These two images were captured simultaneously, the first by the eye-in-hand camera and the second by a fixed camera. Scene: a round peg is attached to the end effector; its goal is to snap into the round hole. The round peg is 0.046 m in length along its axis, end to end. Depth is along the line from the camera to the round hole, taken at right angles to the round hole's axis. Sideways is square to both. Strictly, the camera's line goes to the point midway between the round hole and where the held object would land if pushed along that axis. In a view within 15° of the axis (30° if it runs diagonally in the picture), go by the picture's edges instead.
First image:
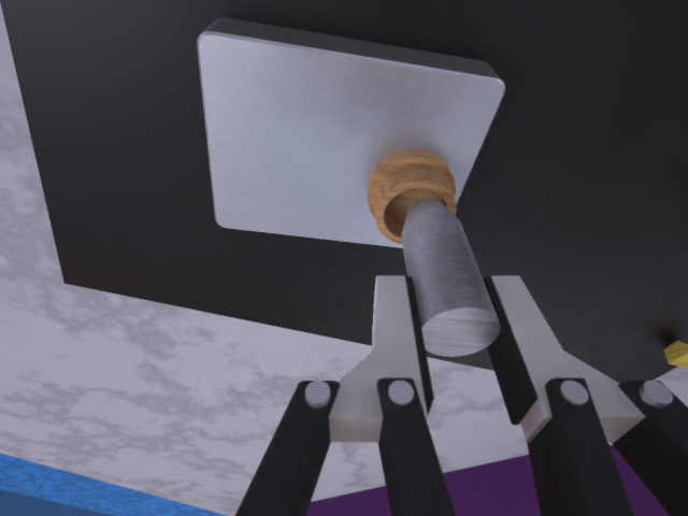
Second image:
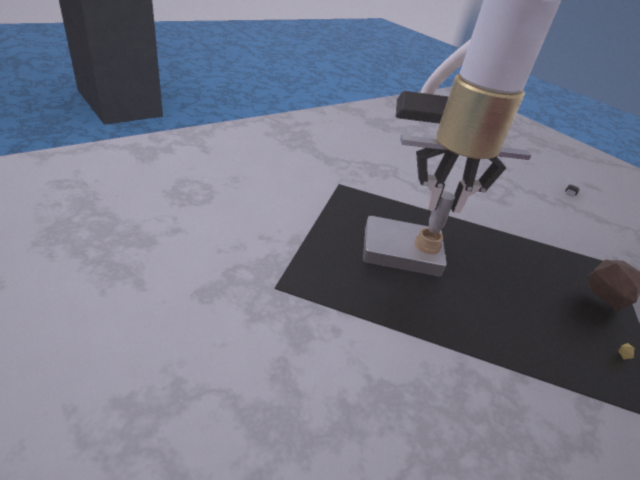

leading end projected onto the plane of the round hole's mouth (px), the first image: (424, 207)
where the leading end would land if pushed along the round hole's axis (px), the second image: (433, 233)
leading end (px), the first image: (425, 214)
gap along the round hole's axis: 3.7 mm
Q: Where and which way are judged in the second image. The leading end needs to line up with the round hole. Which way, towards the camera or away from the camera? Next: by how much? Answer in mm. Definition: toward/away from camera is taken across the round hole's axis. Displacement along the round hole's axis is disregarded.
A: towards, 3.9 mm
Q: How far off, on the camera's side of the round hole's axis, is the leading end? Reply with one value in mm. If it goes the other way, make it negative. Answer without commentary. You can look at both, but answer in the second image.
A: -3.9
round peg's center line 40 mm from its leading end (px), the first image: (453, 312)
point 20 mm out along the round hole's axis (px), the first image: (424, 256)
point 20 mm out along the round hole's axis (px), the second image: (436, 220)
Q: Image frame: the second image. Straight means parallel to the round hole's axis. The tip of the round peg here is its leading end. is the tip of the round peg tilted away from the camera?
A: no
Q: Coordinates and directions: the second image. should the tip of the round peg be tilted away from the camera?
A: yes
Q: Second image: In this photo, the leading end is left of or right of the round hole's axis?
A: right
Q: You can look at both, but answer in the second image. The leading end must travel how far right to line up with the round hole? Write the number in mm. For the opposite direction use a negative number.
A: -0.9
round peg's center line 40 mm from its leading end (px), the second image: (444, 200)
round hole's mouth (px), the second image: (431, 234)
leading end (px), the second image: (434, 230)
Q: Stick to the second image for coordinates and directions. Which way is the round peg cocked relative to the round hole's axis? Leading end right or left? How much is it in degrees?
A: right, 1°
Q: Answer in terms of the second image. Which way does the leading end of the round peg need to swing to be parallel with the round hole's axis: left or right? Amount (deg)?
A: left, 1°
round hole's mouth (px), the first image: (415, 215)
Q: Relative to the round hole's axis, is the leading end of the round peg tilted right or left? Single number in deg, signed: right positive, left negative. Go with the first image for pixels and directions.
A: -1
